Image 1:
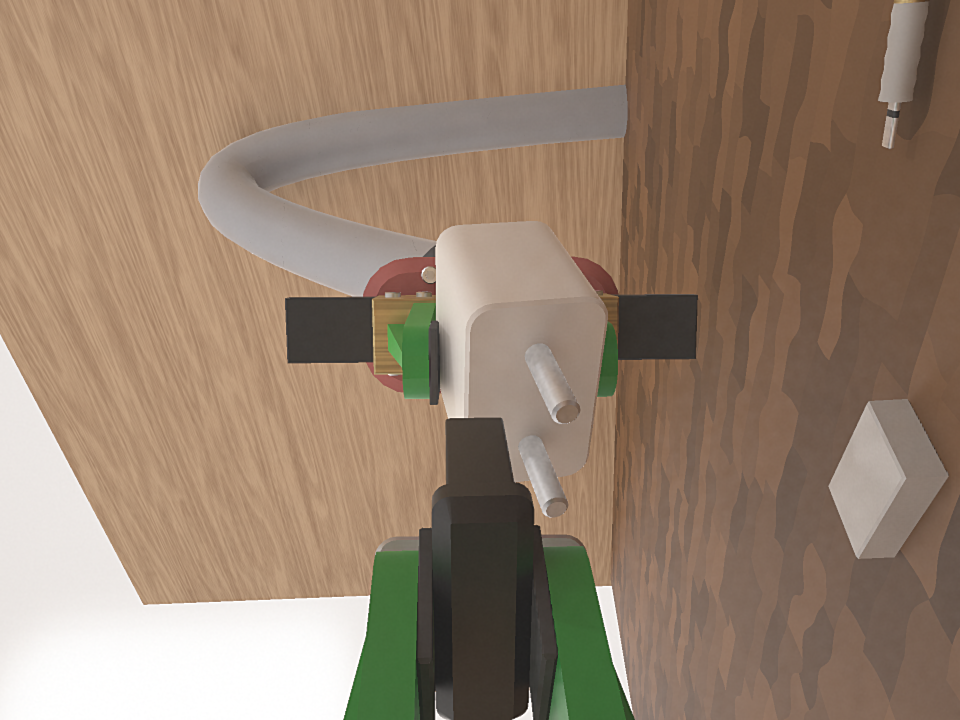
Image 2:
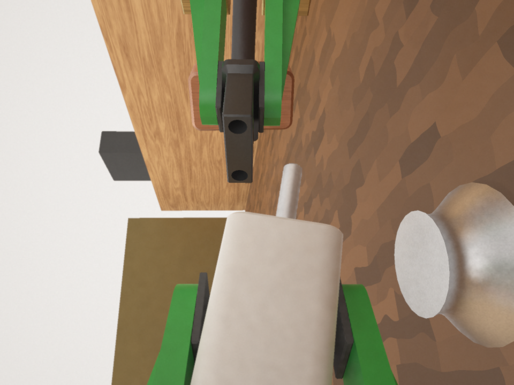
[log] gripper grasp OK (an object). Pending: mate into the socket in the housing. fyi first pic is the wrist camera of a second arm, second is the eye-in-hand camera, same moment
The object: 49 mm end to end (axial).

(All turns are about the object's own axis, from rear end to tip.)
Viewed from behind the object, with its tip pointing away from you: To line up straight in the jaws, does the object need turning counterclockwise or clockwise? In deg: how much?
Clockwise, 1°
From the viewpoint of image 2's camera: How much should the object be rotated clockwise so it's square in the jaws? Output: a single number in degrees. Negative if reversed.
+1
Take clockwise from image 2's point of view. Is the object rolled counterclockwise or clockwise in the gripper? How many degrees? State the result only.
Counterclockwise, 1°
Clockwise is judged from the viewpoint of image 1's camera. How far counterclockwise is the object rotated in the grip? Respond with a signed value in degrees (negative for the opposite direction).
-1
